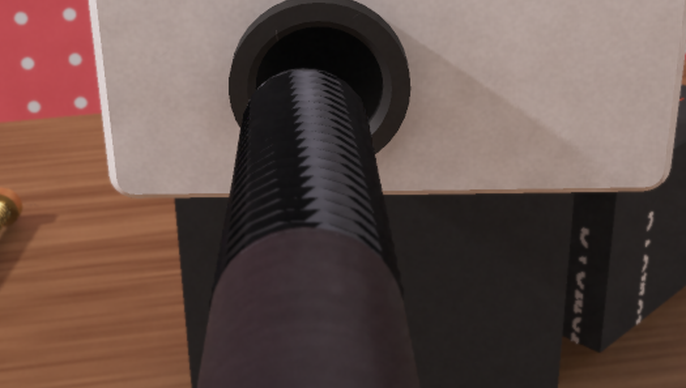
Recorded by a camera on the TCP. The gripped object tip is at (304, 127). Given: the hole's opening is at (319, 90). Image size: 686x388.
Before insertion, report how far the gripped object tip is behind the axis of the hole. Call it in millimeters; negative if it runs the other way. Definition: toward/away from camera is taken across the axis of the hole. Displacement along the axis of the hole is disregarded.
1.4

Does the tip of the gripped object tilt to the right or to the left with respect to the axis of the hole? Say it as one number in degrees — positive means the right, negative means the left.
-1

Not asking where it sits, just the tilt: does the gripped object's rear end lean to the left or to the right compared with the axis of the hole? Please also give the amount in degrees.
1 deg right

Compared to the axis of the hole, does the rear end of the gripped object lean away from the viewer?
no

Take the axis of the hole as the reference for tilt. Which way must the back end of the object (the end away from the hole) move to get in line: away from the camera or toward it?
Away from the camera
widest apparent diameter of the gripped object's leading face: 117 px
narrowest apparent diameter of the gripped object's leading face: 110 px
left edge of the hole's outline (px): (255, 87)
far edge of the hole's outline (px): (316, 148)
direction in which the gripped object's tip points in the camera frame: [0.02, -0.33, 0.95]
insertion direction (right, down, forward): [0.05, -0.42, 0.91]
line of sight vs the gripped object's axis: 18 deg
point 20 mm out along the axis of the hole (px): (316, 155)
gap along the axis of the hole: 9.1 mm
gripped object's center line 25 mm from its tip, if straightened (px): (298, 224)
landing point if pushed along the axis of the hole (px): (306, 99)
